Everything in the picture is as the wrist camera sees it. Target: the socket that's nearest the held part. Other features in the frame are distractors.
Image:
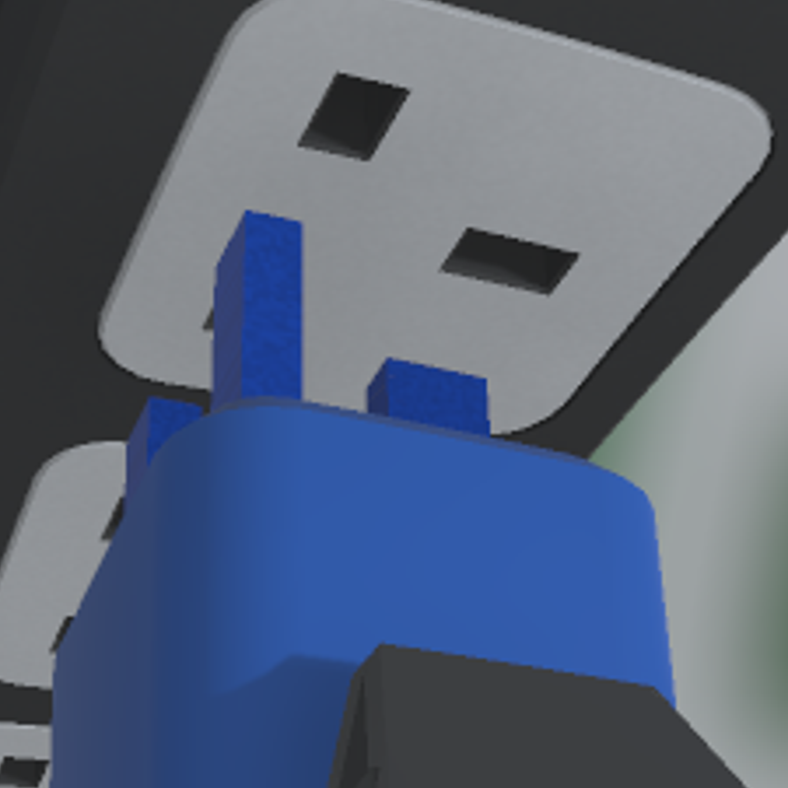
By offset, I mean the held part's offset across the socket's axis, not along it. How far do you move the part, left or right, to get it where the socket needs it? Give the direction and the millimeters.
6.7 mm right
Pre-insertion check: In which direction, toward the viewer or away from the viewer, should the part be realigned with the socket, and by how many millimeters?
Toward the viewer, 2.2 mm
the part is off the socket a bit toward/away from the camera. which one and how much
away, 2.2 mm
